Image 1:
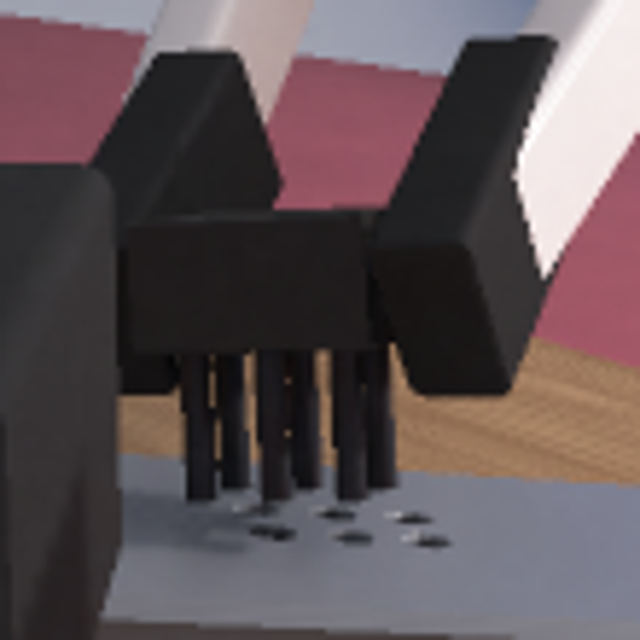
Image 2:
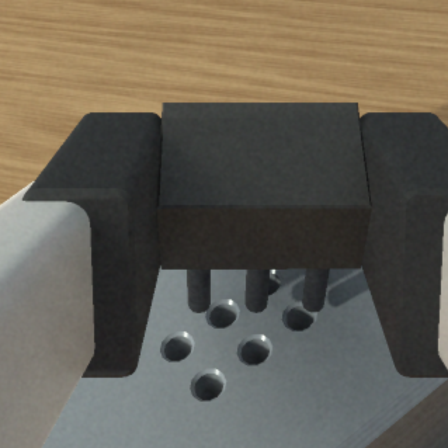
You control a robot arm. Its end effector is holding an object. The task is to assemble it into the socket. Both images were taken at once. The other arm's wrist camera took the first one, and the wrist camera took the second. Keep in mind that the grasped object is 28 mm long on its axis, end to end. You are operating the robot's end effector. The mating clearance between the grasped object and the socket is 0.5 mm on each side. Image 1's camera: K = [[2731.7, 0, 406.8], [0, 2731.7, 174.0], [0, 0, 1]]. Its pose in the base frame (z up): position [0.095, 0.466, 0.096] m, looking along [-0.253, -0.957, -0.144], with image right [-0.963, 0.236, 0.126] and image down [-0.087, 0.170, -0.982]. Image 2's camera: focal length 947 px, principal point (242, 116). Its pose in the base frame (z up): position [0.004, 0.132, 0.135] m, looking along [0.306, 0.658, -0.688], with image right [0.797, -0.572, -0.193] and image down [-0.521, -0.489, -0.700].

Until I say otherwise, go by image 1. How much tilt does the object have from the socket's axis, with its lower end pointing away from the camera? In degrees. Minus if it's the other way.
-7

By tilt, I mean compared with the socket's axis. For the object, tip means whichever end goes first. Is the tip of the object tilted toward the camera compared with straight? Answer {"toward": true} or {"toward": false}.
{"toward": true}

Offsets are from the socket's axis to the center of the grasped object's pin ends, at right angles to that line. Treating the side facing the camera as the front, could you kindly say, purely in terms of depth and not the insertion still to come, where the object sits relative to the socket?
In front of it

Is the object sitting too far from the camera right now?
No

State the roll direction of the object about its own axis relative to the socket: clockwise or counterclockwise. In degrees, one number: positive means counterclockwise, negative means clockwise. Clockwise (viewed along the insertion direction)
-35

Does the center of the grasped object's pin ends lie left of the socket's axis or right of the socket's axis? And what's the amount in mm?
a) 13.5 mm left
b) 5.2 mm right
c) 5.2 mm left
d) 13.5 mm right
c

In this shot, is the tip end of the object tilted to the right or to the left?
It's tilted to the right.
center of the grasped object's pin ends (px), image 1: (293, 494)
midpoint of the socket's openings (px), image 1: (341, 524)
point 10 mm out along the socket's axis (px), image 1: (353, 429)
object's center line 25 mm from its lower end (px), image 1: (278, 243)
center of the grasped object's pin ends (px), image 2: (255, 278)
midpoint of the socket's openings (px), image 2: (238, 331)
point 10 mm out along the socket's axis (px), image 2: (223, 291)
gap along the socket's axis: 3.7 mm
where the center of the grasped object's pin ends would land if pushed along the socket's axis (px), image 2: (260, 293)
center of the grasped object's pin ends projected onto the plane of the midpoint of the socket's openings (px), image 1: (288, 530)

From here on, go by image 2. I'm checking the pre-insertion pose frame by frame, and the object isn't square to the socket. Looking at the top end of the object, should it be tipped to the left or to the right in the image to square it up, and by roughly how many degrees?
To the left, about 11°

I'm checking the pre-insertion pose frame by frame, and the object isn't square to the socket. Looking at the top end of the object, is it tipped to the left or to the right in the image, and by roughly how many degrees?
To the right, about 11°
